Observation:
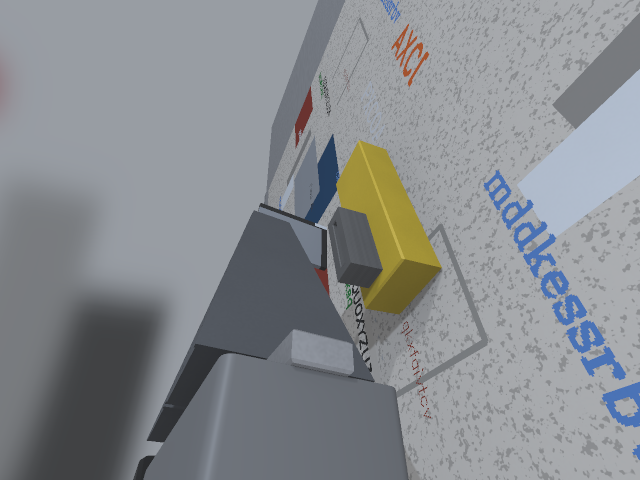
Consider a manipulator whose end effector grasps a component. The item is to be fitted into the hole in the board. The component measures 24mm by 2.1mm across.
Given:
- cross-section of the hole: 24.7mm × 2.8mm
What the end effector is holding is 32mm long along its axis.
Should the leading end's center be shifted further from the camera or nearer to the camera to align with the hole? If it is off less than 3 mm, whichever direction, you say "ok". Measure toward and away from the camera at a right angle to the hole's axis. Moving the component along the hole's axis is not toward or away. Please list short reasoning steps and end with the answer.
Leading end at [326, 248], hole at [337, 242]
Gap along the axis ≈ 1.3 mm
Pushed straight in, it lands at [328, 248]
Its miss has a component of 7.5 px further from the camera
Scale that way ≈ 0.87 px/mm
Offset = 7.5 / 0.87 = 8.6 mm
Answer: Nearer
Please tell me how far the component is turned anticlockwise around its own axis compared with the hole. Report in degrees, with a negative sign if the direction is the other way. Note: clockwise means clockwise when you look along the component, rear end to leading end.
-5
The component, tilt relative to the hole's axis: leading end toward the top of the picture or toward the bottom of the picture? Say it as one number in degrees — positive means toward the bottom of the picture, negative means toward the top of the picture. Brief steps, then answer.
Leading end at [326, 248]
10 mm back along its center line: [305, 240]
If it were straight, that would be at [304, 243]
The difference has a component of 2.6 px toward the top of the picture
At about 2.35 px/mm, that's 2.6 / 2.35 = 1.1 mm
Its rear end leans asin(1.1 / 10) = 6° that way, so its leading end points toward the bottom of the picture
Answer: 6
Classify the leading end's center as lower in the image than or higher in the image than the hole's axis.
Lower
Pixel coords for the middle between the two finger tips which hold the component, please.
[268, 223]
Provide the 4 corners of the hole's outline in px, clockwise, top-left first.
[335, 220], [343, 261], [340, 266], [332, 224]
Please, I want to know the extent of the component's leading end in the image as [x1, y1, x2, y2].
[324, 227, 327, 271]
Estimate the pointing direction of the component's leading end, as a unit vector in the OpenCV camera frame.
[0.89, 0.32, 0.31]
